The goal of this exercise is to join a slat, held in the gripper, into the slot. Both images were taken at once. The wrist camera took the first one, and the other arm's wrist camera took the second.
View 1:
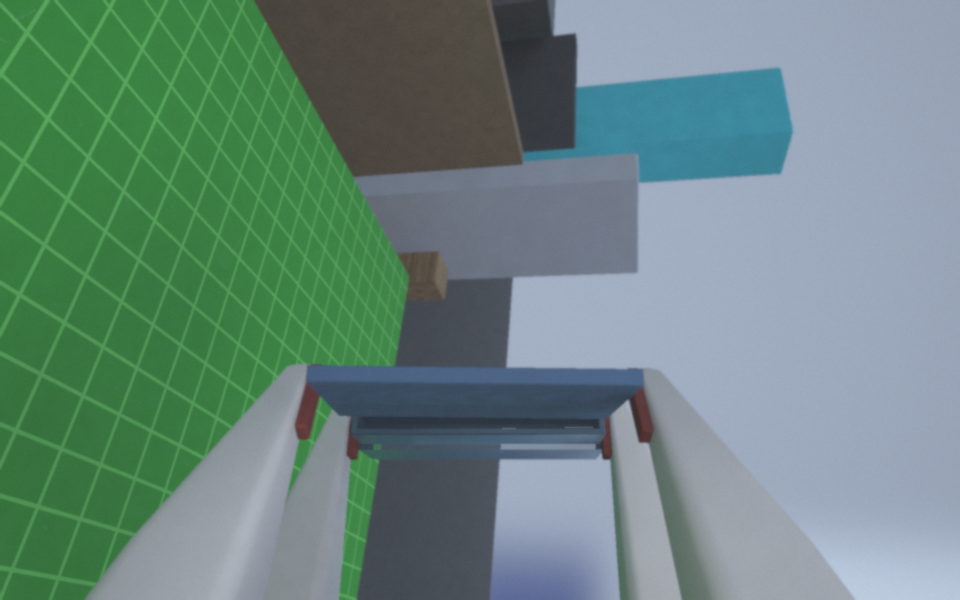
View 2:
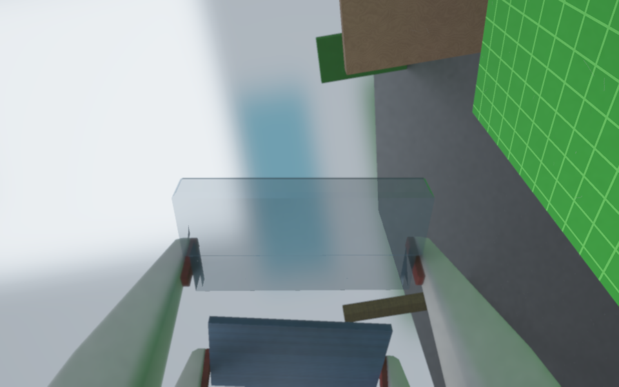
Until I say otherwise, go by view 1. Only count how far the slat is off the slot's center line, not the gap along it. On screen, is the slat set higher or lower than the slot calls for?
lower
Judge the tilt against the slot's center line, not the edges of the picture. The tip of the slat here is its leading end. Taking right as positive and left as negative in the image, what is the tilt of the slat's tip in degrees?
-4°
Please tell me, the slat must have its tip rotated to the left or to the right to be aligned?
To the right.
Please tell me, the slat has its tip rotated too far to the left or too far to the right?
Too far to the left.
